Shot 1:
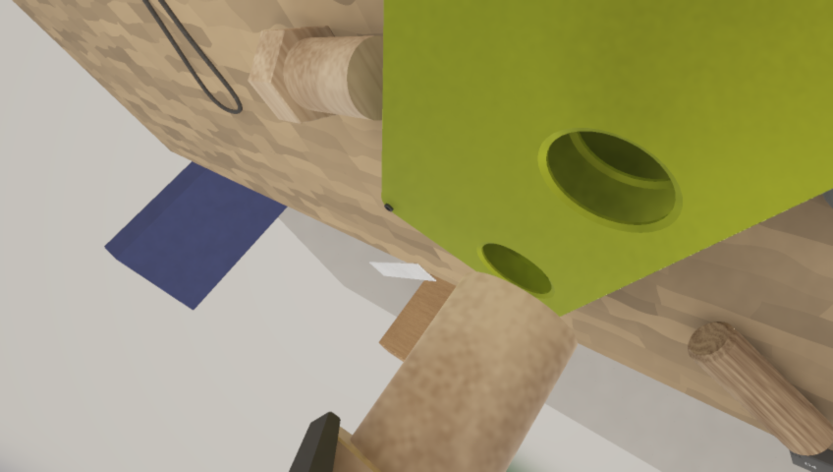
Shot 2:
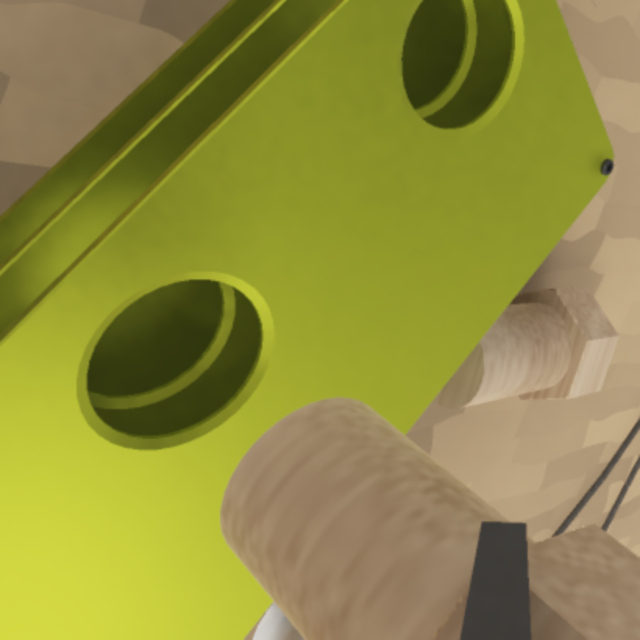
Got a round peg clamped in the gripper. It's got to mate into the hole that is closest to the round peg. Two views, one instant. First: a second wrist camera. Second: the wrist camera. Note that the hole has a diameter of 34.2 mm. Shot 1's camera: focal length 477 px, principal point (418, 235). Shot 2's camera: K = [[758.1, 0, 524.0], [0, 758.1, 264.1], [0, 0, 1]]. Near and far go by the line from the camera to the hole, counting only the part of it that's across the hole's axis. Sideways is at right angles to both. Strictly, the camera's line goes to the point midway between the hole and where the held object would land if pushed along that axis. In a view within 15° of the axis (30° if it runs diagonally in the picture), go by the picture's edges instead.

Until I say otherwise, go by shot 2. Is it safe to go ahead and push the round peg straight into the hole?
Yes. It's lined up and straight, so slide it straight in.
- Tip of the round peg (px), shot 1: (517, 312)
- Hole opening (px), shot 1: (604, 184)
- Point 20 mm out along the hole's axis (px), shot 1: (566, 242)
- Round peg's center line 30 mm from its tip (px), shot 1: (444, 426)
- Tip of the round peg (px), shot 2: (308, 479)
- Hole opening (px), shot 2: (184, 362)
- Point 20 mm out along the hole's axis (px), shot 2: (236, 412)
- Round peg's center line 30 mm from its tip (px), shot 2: (426, 596)
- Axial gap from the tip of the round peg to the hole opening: 41.9 mm
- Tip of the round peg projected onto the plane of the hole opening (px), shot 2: (188, 363)
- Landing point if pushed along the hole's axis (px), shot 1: (600, 182)
